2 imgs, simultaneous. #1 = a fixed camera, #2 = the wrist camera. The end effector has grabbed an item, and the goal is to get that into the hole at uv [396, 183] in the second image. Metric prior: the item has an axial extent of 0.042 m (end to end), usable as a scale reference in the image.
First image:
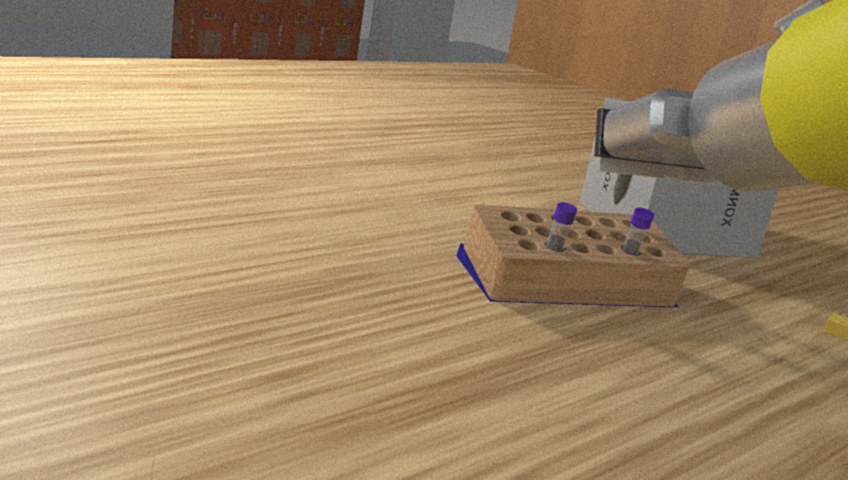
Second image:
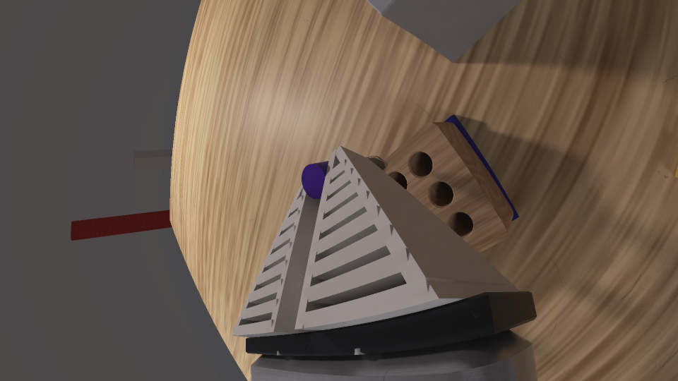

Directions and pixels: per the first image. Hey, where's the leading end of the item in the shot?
(615, 204)
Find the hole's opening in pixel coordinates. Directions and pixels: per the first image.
(608, 222)
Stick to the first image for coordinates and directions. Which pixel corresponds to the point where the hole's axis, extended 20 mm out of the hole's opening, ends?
(619, 191)
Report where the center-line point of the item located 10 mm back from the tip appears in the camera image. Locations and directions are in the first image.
(620, 189)
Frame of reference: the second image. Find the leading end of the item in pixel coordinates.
(385, 164)
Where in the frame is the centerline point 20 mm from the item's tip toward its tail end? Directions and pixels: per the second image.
(356, 171)
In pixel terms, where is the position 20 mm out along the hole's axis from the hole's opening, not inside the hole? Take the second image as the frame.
(371, 194)
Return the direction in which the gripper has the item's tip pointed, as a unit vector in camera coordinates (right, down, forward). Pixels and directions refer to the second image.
[0.64, -0.19, 0.74]
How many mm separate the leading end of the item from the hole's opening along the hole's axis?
7.4 mm
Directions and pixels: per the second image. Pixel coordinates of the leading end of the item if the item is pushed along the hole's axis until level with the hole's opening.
(394, 162)
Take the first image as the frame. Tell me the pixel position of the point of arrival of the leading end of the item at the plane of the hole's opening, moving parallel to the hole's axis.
(611, 216)
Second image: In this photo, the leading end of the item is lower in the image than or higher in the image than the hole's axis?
Higher
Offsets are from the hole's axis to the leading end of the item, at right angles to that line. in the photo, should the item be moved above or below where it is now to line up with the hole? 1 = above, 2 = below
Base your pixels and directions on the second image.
2
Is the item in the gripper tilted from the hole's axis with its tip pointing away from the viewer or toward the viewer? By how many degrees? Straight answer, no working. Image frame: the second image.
1° toward
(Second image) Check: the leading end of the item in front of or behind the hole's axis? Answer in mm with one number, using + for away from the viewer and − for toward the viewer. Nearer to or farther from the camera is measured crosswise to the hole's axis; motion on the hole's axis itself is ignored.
-2.8
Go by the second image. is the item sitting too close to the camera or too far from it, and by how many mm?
too close to the camera, 2.8 mm
